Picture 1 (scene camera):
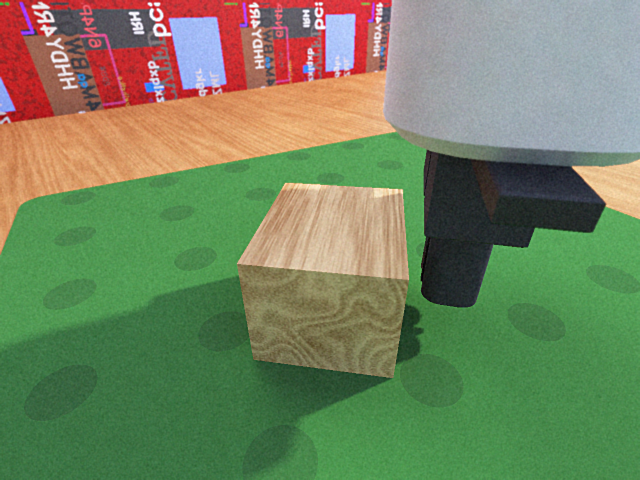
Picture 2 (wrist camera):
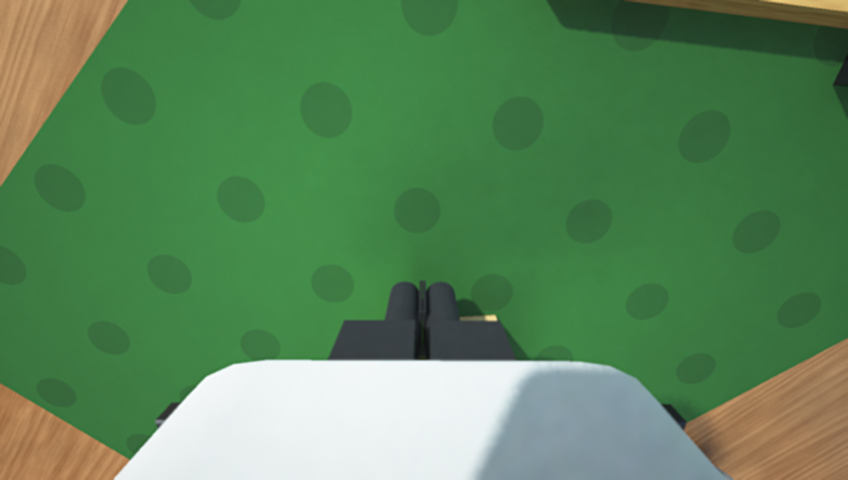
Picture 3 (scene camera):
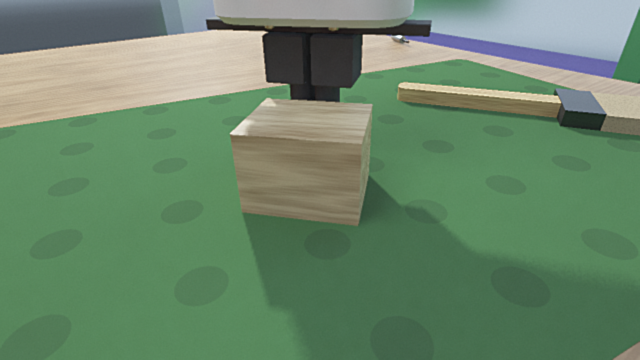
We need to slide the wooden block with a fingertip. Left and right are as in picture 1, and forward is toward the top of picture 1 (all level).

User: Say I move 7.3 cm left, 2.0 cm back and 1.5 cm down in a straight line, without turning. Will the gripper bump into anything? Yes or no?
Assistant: Yes
